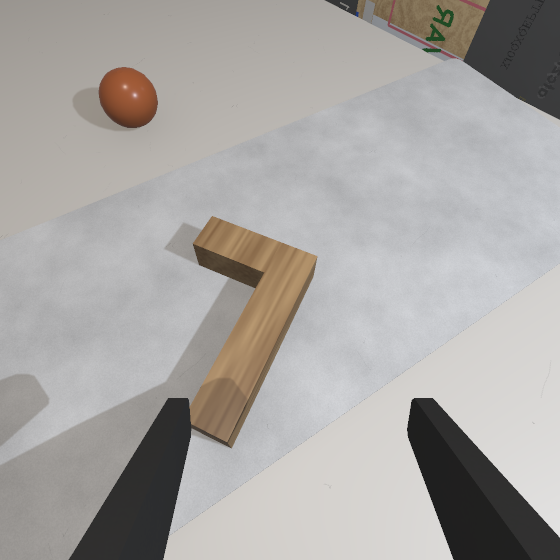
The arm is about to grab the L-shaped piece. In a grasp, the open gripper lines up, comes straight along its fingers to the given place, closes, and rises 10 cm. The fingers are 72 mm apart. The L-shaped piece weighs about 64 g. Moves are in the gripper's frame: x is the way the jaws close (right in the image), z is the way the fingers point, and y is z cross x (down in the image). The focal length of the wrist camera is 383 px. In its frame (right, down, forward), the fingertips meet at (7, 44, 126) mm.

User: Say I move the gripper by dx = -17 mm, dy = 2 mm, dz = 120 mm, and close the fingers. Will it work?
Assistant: Yes

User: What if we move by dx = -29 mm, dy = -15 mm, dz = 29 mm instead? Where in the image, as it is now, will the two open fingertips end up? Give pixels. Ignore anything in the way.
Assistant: (127, 331) and (314, 332)

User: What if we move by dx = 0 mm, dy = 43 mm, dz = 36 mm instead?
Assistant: (212, 440) and (370, 440)

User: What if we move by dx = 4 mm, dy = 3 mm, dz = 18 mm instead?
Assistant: (210, 388) and (401, 388)

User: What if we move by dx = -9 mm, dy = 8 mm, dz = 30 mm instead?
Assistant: (183, 382) and (359, 382)
